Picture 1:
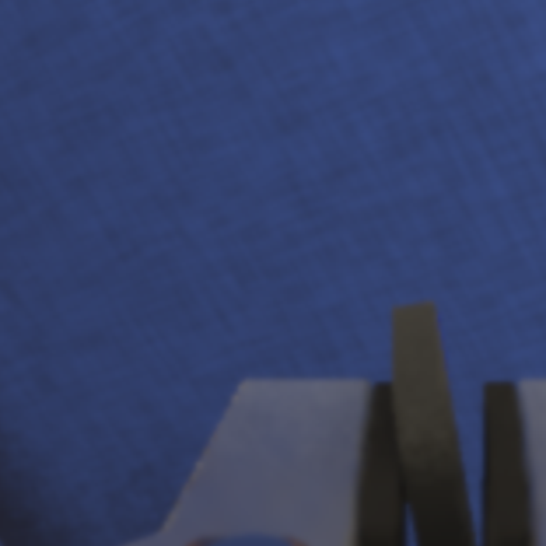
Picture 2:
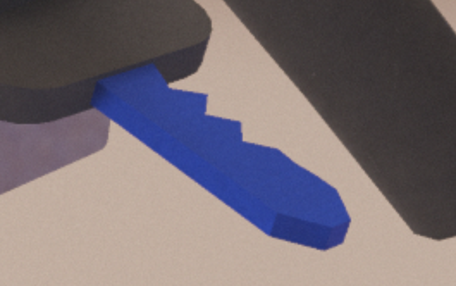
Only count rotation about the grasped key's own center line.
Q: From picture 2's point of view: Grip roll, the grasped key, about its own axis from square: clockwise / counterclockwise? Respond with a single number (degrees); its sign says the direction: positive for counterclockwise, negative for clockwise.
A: -9
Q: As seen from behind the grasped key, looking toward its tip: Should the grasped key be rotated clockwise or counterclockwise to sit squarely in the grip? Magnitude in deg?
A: clockwise, 9°
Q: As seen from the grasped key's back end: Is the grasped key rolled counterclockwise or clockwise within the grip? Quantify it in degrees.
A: counterclockwise, 9°
